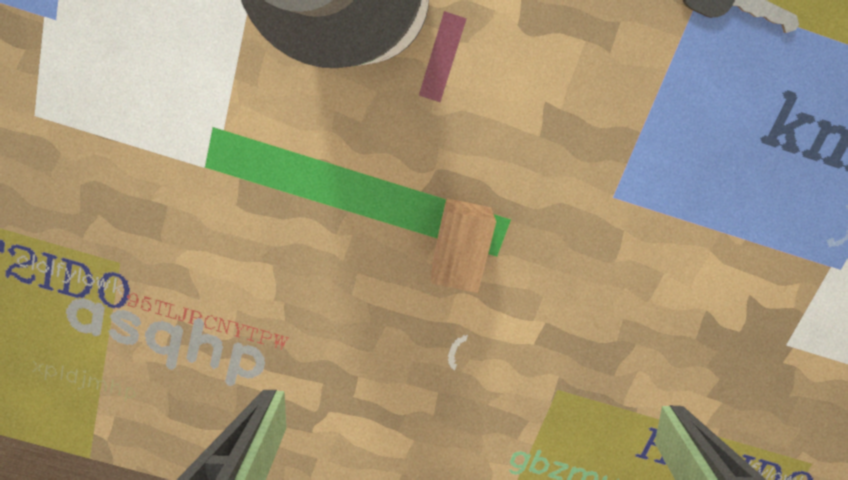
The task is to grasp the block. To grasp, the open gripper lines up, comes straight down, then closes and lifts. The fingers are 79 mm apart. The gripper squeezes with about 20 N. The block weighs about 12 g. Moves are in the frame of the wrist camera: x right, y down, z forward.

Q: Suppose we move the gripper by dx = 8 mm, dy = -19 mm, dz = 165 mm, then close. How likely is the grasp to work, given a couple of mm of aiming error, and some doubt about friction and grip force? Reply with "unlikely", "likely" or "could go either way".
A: could go either way
